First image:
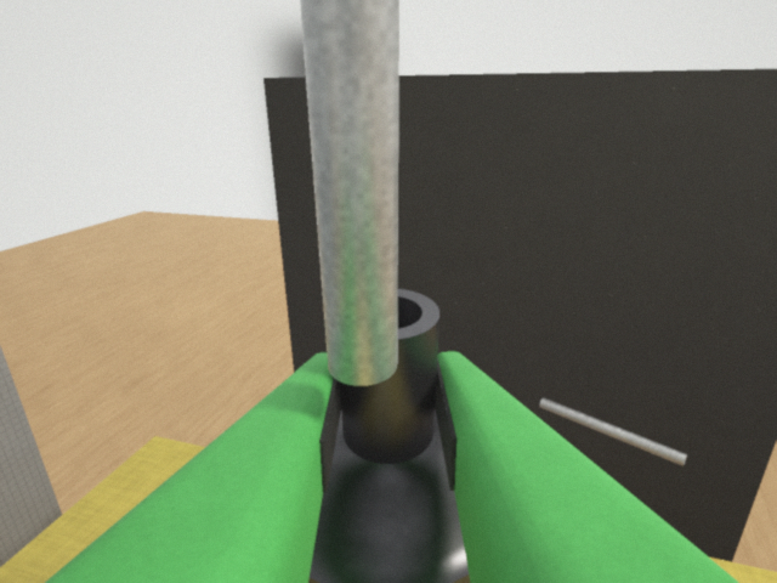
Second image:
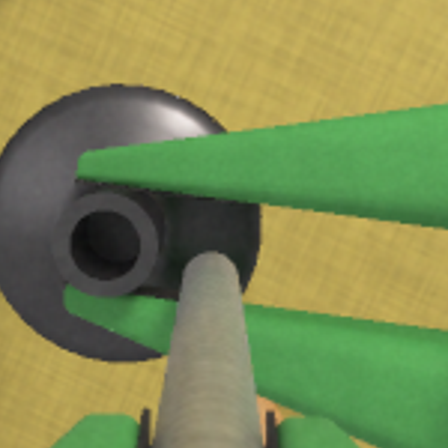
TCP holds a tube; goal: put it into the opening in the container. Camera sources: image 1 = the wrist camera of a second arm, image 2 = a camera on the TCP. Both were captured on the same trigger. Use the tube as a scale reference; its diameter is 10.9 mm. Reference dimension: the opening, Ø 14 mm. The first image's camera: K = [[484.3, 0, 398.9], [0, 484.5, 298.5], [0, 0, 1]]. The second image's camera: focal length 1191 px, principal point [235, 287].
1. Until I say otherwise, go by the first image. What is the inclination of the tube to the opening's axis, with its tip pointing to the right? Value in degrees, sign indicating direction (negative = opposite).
0

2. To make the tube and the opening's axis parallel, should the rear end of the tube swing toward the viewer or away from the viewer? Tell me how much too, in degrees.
0 degrees

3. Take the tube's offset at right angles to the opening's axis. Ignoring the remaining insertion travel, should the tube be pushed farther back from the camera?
Yes.
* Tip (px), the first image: [362, 364]
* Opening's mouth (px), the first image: [387, 311]
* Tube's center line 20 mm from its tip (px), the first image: [358, 246]
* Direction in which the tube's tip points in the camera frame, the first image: [-0.01, 0.88, 0.47]
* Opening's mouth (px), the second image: [105, 245]
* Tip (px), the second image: [210, 279]
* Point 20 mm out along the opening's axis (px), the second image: [94, 257]
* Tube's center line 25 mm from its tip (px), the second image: [210, 299]
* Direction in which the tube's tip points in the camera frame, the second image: [-0.02, -0.15, 0.99]
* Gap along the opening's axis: 2.5 mm
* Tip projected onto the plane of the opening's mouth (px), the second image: [210, 278]
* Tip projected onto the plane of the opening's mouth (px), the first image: [363, 377]
